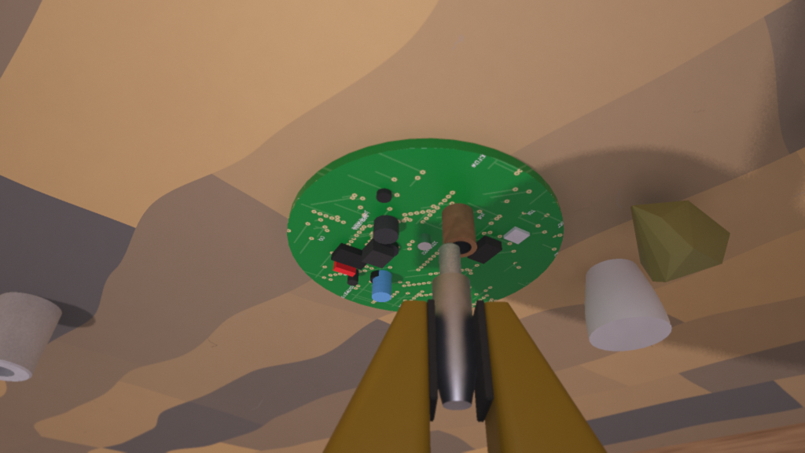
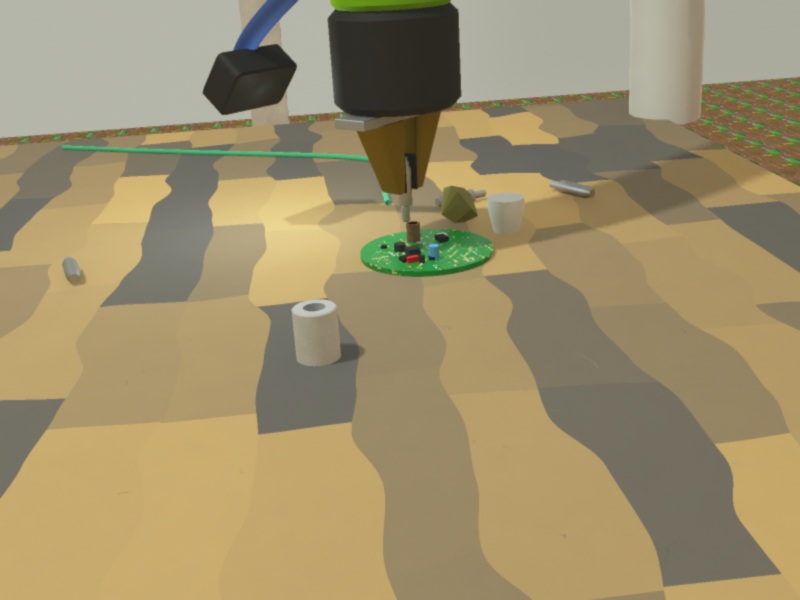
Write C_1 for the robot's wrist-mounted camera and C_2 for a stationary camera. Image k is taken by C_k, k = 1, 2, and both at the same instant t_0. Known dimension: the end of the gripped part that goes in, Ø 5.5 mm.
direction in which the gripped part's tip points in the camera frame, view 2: [0.06, 0.93, 0.37]
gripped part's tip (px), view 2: [406, 221]
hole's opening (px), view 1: [459, 247]
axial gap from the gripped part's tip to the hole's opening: 2 mm
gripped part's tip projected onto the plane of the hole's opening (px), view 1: [448, 241]
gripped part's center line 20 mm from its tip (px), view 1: [452, 315]
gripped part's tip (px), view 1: [449, 246]

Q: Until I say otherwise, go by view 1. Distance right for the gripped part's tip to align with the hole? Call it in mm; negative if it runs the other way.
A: 3

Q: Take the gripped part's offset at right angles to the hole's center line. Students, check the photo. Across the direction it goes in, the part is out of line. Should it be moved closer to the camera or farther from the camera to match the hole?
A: Farther

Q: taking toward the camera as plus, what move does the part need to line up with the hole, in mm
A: -3 mm
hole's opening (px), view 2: [412, 223]
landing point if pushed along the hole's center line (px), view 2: [406, 223]
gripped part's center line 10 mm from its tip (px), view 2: [405, 206]
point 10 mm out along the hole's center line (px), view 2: [412, 208]
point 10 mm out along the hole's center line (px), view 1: [462, 279]

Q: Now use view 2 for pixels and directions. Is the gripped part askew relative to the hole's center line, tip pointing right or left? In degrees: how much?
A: 0°

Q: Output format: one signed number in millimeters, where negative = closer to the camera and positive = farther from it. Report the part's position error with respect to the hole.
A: -1

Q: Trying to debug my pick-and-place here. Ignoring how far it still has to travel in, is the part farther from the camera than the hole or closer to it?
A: Closer
